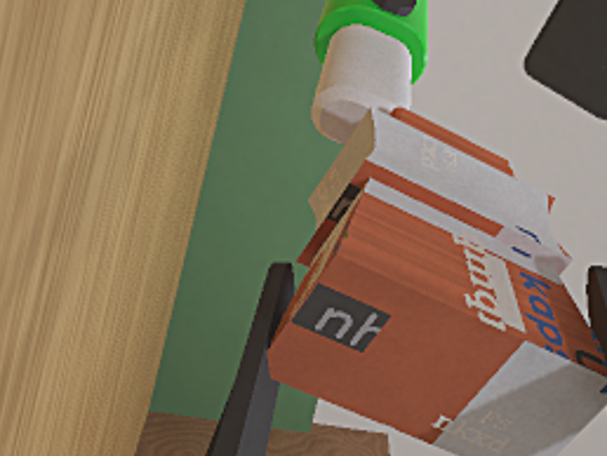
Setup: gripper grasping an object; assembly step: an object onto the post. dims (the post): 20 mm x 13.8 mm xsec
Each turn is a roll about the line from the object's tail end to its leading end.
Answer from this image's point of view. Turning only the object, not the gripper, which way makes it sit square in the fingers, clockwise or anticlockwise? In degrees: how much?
anticlockwise, 32°

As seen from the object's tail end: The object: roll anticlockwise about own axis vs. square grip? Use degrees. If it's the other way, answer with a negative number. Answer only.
-32

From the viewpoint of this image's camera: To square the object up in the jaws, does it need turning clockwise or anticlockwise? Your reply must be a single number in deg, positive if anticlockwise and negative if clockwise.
32

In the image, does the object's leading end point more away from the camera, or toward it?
away

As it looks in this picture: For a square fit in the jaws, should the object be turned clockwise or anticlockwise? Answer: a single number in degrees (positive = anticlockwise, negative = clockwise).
32
